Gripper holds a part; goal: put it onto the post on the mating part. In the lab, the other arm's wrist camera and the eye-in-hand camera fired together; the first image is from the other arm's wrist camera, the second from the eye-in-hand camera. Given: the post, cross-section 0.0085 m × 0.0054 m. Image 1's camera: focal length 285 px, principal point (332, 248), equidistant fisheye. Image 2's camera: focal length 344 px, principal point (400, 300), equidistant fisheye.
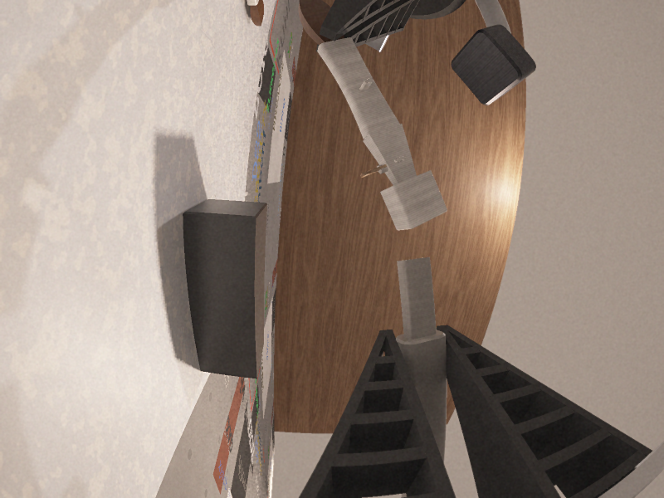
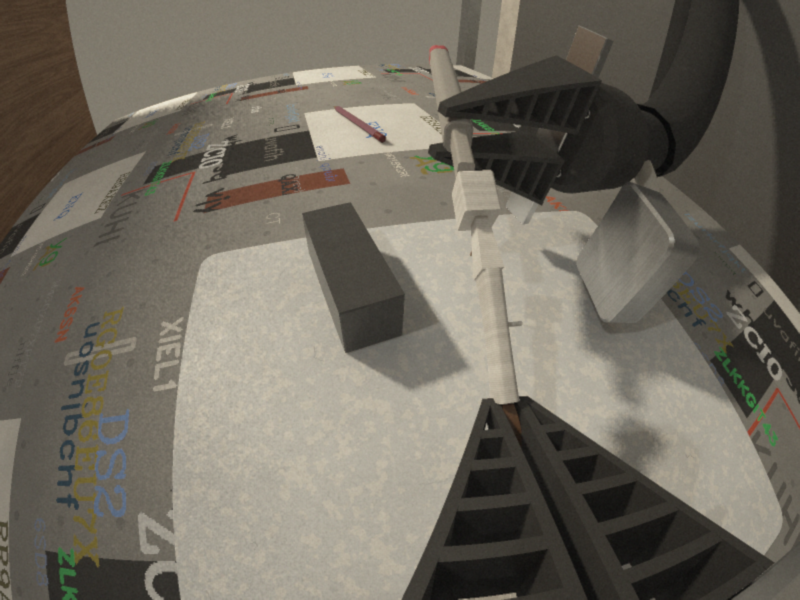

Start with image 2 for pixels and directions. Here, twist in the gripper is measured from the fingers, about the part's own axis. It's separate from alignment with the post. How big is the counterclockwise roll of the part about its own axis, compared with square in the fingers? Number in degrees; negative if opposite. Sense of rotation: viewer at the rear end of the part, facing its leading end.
-1.0
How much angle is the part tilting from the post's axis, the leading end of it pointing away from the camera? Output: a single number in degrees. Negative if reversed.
-20.1
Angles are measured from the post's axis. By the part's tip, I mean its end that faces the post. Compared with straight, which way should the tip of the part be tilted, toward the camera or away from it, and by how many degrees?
Away from the camera, 20.1°
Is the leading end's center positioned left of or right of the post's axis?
Right
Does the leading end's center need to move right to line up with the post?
No
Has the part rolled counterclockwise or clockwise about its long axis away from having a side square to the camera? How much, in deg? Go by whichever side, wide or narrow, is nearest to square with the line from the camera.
16.5 degrees clockwise
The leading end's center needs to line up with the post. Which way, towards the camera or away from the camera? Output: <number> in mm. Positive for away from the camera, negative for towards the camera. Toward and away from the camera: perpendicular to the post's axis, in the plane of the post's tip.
+4.2
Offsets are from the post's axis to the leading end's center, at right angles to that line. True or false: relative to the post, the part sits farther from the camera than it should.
False
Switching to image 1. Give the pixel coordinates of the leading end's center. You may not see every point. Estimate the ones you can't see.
(422, 220)
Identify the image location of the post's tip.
(413, 259)
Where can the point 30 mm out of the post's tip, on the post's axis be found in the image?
(397, 156)
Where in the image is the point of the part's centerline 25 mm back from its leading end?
(386, 140)
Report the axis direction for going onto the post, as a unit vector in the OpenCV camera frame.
[0.11, 0.99, -0.06]
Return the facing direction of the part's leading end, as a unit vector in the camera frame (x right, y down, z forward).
[0.41, 0.91, 0.10]
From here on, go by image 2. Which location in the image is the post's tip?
(465, 172)
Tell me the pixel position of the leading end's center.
(471, 182)
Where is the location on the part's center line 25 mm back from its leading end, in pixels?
(486, 264)
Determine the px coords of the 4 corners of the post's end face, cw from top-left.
(458, 161), (475, 162), (472, 183), (455, 182)
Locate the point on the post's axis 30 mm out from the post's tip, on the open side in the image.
(478, 243)
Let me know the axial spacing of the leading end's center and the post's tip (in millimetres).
10.4
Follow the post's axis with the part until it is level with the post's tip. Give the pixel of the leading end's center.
(466, 162)
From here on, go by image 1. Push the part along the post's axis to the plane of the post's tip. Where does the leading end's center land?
(426, 257)
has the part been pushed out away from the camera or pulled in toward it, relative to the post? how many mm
pushed out away from the camera, 2.0 mm
